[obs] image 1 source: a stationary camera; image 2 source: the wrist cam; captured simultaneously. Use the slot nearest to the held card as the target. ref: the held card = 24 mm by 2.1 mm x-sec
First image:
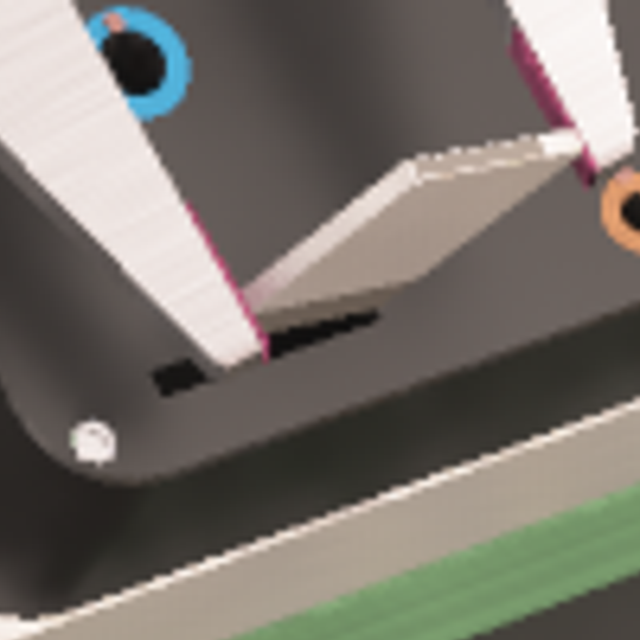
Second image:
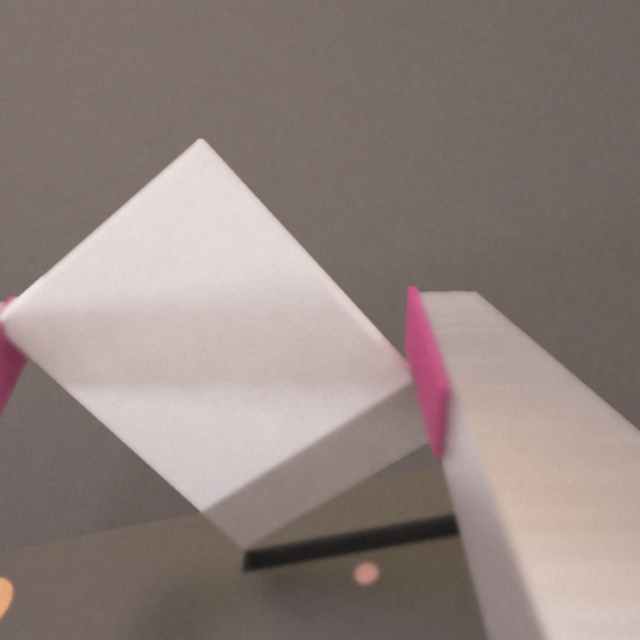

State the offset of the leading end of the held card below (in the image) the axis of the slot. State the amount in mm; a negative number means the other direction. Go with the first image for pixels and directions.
-0.1
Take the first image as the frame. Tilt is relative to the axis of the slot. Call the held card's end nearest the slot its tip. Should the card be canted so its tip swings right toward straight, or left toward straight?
Right
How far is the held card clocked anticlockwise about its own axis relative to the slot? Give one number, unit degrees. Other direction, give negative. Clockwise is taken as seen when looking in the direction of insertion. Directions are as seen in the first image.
0.4
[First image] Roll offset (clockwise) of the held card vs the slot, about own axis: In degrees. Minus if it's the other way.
-0.4
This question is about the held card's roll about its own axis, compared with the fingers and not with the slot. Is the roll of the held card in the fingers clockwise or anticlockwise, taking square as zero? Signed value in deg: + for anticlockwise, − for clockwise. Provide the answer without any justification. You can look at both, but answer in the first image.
-4.8
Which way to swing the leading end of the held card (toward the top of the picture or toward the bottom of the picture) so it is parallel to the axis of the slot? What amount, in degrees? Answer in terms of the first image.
up, 9.7°
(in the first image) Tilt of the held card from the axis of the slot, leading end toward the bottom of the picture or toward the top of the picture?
down
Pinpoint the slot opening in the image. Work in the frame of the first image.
[267, 345]
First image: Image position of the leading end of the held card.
[289, 317]
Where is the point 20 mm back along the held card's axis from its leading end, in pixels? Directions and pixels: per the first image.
[418, 216]
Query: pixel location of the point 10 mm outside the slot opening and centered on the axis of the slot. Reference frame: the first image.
[298, 305]
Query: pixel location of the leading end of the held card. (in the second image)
[343, 485]
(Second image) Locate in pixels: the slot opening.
[365, 540]
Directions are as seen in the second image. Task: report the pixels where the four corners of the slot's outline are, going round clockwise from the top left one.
[244, 550], [497, 505], [502, 528], [241, 573]
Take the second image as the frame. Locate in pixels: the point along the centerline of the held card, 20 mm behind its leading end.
[193, 337]
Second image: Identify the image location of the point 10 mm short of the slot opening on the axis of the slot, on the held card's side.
[334, 460]
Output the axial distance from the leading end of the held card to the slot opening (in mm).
7.0 mm
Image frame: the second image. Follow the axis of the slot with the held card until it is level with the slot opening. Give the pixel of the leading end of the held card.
[365, 540]
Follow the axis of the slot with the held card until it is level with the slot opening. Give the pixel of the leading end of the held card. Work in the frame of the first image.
[267, 345]
